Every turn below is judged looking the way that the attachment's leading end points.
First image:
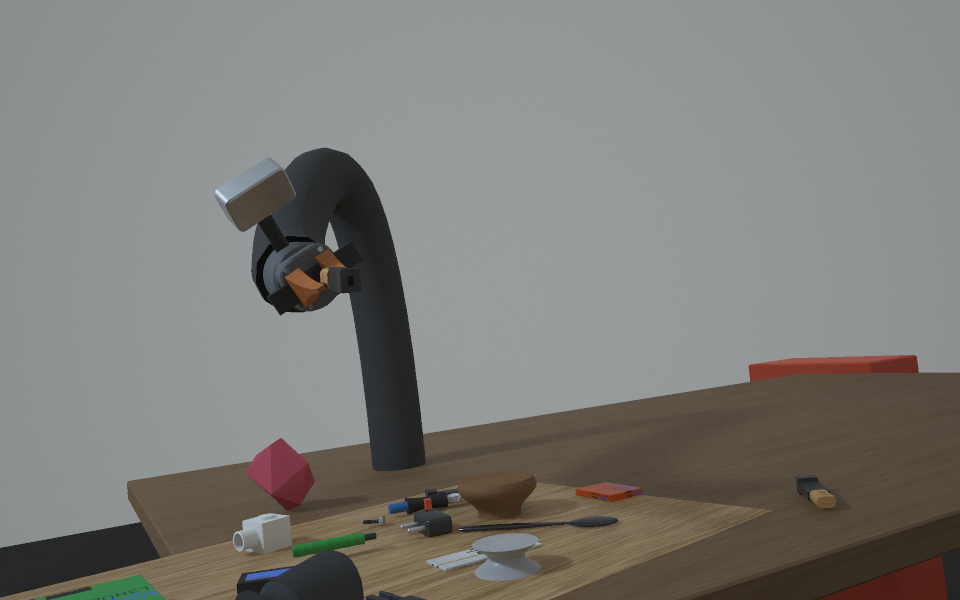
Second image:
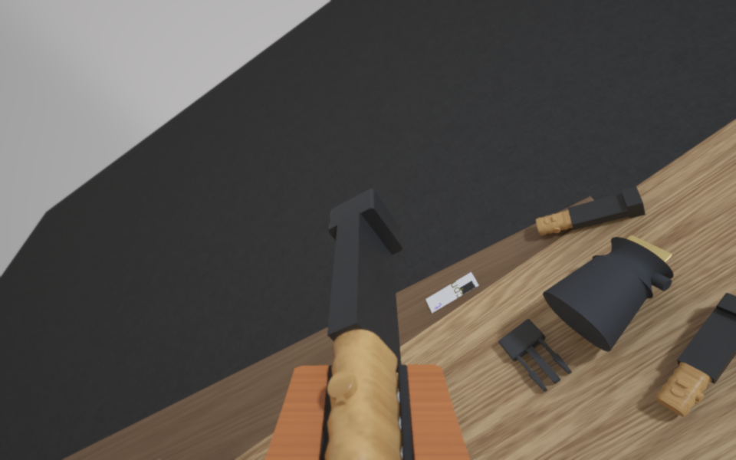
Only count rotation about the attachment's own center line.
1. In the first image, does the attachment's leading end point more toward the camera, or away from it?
toward
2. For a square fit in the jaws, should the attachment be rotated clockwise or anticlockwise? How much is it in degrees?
clockwise, 30°
